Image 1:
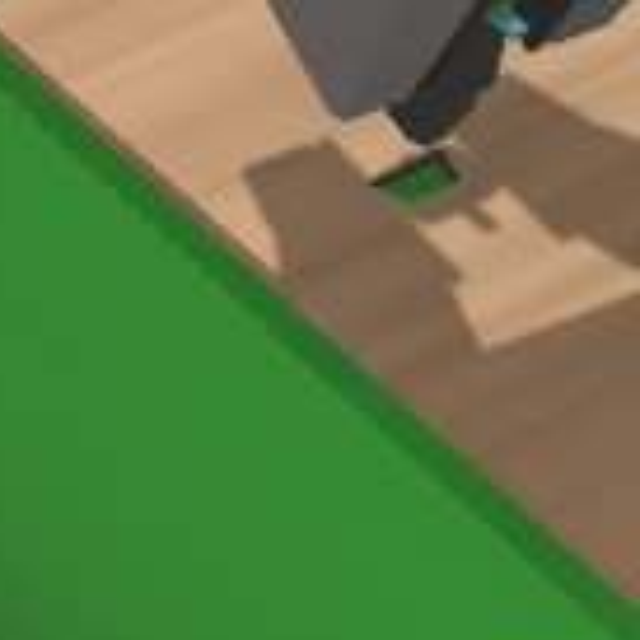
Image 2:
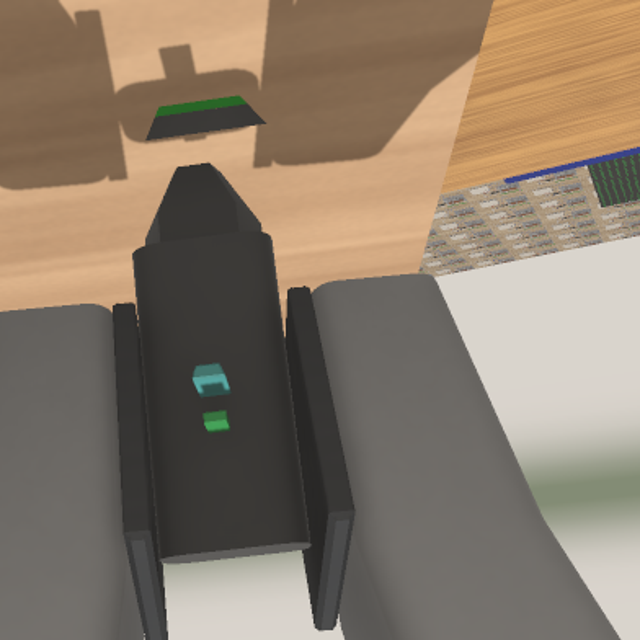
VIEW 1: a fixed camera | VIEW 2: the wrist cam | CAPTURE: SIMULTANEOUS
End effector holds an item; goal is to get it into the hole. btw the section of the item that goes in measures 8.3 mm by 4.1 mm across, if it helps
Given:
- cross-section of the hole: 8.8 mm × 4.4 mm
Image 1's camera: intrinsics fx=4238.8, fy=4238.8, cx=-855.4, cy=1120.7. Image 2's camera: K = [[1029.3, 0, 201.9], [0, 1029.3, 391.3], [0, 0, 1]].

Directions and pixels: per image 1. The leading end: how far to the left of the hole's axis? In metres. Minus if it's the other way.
0.000
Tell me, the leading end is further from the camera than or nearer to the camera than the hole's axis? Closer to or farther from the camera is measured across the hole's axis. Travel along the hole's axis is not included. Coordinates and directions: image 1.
Further
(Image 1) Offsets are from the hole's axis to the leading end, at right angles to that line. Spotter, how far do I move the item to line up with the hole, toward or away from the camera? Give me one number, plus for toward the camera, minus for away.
+1 mm
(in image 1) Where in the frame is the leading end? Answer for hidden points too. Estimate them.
(429, 138)
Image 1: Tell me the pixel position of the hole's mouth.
(420, 177)
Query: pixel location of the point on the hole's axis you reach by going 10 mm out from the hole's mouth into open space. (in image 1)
(439, 90)
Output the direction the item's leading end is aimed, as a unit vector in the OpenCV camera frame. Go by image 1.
[0.07, 0.60, 0.80]
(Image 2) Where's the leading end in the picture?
(194, 170)
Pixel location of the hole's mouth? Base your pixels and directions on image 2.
(202, 117)
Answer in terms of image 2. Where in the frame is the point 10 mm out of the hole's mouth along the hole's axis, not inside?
(216, 250)
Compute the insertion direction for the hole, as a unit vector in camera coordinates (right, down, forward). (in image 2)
[-0.10, -0.96, 0.25]
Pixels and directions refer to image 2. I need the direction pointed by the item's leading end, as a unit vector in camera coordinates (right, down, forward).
[-0.10, -0.96, 0.25]
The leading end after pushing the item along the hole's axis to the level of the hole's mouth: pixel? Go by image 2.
(189, 125)
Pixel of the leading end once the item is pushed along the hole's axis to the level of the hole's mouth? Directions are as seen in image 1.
(422, 168)
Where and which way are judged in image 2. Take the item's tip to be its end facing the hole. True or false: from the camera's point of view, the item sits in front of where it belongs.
False
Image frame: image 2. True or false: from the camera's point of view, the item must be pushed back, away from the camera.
False
